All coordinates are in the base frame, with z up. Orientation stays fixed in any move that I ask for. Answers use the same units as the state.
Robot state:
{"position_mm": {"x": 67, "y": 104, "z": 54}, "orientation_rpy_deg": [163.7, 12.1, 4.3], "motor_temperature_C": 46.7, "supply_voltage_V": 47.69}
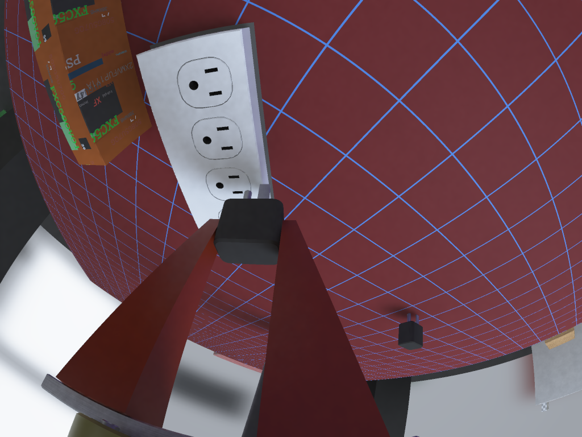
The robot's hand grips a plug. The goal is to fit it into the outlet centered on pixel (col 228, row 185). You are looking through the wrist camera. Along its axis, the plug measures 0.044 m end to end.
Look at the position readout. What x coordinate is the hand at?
67 mm
